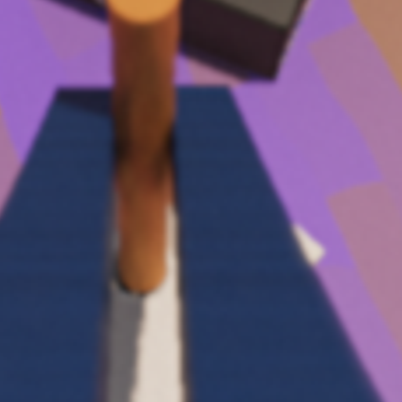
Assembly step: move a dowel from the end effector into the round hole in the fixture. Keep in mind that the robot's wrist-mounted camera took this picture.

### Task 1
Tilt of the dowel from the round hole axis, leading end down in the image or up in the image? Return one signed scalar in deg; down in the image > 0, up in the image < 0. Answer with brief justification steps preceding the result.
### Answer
Leading end at [143, 269]
50 mm back along its center line: [143, 73]
If it were straight, that would be at [141, 153]
The difference has a component of 81.5 px up in the image
At about 11.63 px/mm, that's 81.5 / 11.63 = 7.0 mm
Its upper end leans asin(7.0 / 50) = 8° that way, so its leading end points down in the image
=> 8
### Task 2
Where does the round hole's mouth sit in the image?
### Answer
[138, 270]
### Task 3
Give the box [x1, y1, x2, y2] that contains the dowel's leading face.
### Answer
[119, 246, 167, 292]
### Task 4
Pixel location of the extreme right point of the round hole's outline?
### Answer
[164, 270]
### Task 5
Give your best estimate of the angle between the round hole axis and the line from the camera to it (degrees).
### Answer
11
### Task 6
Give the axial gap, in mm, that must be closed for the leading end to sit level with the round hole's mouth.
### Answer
Unclear from nearly end-on: about 0 to 16 mm. A look from the side would settle it.
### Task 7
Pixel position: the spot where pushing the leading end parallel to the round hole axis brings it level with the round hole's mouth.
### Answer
[143, 272]
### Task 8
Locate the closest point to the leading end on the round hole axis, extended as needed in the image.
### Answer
[138, 267]
